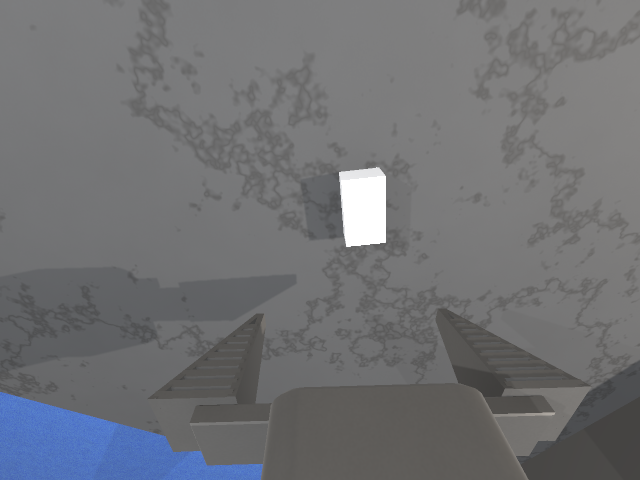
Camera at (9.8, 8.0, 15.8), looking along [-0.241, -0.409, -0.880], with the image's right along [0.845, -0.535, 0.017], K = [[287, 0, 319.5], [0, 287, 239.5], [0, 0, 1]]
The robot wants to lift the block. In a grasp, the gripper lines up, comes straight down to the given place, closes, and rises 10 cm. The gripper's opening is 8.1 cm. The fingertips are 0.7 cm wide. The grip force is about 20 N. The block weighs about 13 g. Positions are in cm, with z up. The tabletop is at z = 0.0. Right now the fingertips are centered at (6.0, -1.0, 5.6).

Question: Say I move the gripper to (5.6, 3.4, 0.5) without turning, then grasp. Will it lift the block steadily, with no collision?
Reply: No

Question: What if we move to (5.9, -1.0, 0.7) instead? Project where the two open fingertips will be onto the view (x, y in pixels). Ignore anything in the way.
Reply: (274, 263) and (404, 260)

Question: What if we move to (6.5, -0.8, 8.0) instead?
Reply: (262, 354) and (468, 348)

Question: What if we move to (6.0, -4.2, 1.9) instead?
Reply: (305, 309) and (433, 305)

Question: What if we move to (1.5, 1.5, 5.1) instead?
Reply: (159, 317) and (325, 312)

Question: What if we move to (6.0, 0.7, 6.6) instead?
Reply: (236, 311) and (430, 306)

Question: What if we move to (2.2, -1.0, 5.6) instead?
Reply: (204, 350) and (364, 346)
